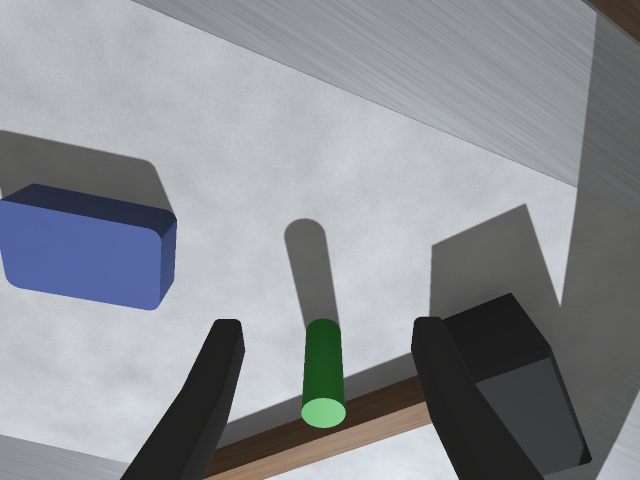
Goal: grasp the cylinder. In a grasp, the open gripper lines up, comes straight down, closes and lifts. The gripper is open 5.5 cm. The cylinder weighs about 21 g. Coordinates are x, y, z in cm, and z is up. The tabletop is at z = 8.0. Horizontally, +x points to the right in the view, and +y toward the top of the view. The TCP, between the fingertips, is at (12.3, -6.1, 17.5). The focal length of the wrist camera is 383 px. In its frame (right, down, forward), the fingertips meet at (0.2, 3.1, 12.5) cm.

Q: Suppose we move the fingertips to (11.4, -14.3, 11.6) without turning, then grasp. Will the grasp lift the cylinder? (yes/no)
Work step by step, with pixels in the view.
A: Open fingertips: (261, 374) and (359, 373)
Their height above the table: 3.6 cm
Way in: clear.
The fingers overlap it by 2.5 cm from their tips.
Width at the pads: 2.3 cm
Once gripped, the pads press on it head-on.
Weight: about 21 g
Center of mass: (323, 367), 0.1 cm horizontally from the middle of where it's gripped
The pads can hold that.
Answer: yes

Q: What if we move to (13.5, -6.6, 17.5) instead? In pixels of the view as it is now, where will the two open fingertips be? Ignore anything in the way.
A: (282, 347) and (448, 345)

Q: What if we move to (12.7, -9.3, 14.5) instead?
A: (272, 345) and (399, 344)

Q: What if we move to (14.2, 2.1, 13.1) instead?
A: (304, 53) and (473, 49)

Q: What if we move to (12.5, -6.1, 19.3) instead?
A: (241, 381) and (435, 379)

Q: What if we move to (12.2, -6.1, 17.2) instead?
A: (243, 329) and (408, 328)

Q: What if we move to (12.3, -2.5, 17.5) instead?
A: (231, 239) and (426, 236)

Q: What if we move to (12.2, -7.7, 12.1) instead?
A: (265, 281) and (382, 280)

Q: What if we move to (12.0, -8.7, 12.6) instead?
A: (262, 305) and (379, 303)
